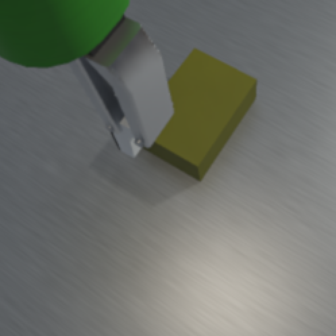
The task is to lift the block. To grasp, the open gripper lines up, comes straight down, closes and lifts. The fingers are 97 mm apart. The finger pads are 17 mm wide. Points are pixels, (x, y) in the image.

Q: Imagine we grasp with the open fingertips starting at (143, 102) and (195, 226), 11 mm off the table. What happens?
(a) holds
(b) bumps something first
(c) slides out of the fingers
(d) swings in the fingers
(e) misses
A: c
